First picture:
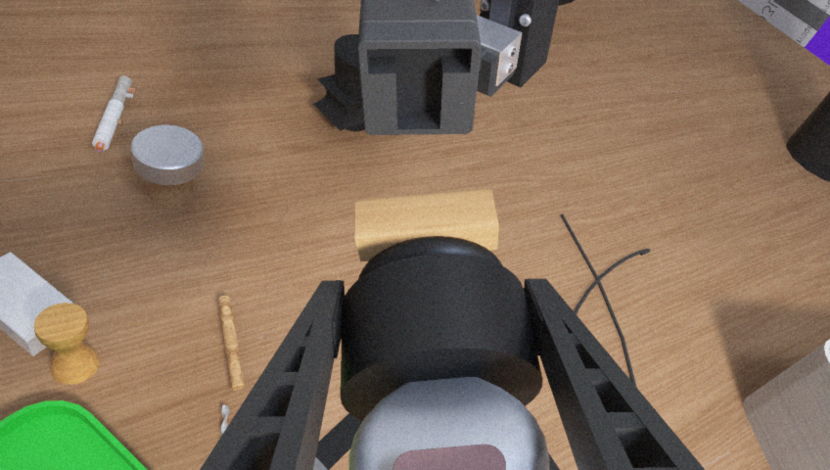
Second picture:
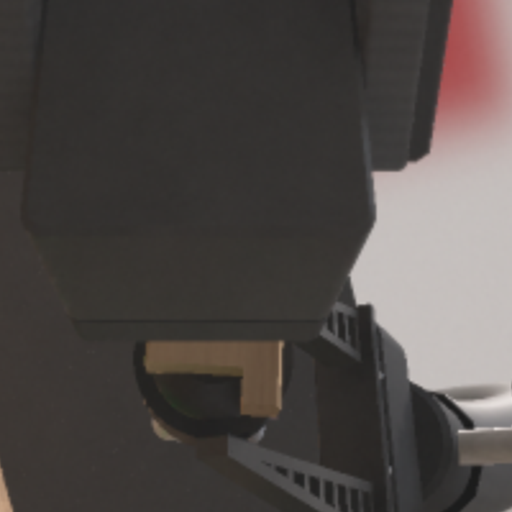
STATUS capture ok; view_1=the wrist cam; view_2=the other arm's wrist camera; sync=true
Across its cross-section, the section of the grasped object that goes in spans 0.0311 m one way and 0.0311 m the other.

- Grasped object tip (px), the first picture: (426, 233)
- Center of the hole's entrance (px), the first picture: (419, 91)
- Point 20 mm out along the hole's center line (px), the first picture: (420, 134)
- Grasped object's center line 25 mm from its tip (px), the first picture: (435, 322)
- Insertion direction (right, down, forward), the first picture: [-0.03, -0.78, 0.62]
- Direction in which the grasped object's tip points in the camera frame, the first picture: [-0.07, -0.78, 0.62]
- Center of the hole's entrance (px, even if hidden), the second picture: (199, 228)
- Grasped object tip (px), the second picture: (215, 335)
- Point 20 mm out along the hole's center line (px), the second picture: (199, 273)
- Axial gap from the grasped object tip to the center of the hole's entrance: 60.5 mm
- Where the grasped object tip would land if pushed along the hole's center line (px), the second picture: (222, 226)
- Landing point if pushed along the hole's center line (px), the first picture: (420, 82)
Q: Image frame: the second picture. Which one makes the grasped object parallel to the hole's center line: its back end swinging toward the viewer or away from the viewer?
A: Toward
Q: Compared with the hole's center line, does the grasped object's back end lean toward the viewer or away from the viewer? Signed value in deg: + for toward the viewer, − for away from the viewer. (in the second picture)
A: -2
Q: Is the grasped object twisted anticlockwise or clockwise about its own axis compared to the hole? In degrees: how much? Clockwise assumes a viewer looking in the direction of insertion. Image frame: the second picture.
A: 4 deg anticlockwise
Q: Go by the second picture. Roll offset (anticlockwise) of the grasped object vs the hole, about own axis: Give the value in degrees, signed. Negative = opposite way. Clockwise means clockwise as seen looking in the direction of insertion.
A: 4
